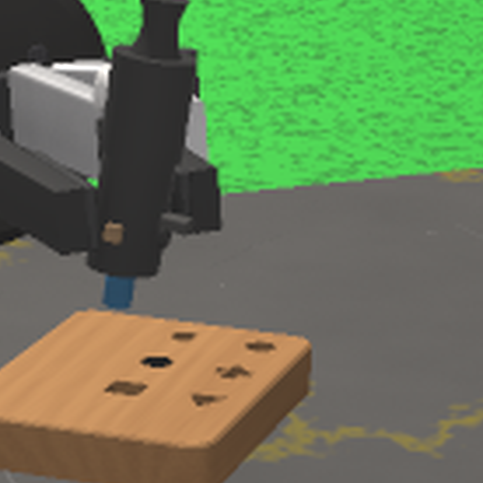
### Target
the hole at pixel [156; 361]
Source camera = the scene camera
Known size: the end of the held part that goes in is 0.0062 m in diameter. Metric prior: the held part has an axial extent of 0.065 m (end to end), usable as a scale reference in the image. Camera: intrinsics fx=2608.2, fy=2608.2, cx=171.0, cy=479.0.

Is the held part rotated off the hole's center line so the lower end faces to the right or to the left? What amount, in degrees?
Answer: left, 8°
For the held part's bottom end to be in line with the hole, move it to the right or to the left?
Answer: right
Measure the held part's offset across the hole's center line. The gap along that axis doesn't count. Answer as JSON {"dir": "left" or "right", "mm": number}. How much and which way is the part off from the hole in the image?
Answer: {"dir": "left", "mm": 8.6}
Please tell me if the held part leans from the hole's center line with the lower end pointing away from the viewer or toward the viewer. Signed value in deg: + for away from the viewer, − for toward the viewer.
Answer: -1
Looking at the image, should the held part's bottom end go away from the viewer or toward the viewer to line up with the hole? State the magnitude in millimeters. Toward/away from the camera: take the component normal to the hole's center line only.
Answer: Unclear from this view: somewhere between 9.0 mm toward and 1.0 mm away. A closer look or another angle would help.
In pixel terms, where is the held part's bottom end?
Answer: (116, 304)
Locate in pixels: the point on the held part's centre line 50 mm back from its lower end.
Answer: (153, 69)
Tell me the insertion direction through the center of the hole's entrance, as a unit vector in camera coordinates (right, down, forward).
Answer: [-0.02, 0.93, 0.36]
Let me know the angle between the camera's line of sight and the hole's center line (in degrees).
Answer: 71°
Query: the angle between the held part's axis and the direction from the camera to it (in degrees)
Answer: 74°
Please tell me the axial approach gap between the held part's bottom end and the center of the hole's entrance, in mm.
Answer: 12.1 mm
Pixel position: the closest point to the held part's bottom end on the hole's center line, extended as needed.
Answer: (158, 306)
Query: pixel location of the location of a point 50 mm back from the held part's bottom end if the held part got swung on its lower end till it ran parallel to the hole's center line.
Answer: (119, 67)
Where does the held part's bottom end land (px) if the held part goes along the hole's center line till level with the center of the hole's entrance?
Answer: (115, 360)
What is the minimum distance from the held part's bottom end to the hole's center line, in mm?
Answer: 8.7 mm
